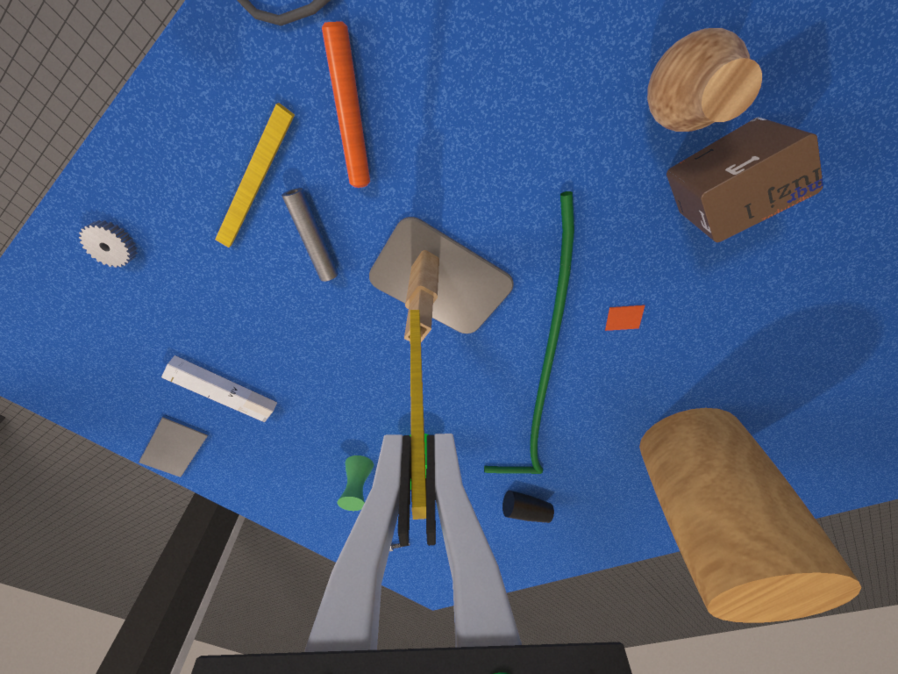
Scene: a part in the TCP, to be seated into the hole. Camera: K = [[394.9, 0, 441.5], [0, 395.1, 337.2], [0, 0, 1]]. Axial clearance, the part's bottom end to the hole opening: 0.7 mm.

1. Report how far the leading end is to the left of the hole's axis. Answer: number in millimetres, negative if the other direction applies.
2.0
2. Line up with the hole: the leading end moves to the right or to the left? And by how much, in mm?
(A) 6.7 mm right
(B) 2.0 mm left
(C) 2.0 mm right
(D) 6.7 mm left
C
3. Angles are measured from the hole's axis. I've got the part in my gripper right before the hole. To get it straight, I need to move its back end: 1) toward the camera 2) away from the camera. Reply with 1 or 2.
1
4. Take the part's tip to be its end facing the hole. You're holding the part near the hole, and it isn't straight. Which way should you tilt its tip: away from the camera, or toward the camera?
away
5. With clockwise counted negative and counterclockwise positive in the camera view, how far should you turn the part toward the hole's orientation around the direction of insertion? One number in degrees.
-33°
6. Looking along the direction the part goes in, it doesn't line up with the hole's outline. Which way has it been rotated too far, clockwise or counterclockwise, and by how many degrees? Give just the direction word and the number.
counterclockwise 33
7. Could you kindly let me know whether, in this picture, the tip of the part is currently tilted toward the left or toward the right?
The tip is tilted toward the left.
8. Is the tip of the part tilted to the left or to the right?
The tip is tilted to the left.
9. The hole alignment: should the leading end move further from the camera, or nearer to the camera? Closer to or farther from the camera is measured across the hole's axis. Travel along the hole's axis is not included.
Further
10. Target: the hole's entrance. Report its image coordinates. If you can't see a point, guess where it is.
[417, 333]
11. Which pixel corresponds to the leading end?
[415, 317]
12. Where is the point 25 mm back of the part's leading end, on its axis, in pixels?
[416, 358]
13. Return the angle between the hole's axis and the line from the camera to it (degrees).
38
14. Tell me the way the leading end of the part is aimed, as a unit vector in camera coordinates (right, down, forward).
[-0.06, -0.69, 0.72]
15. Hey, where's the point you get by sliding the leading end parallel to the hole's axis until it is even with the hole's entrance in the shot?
[415, 316]
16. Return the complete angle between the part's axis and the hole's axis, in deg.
7
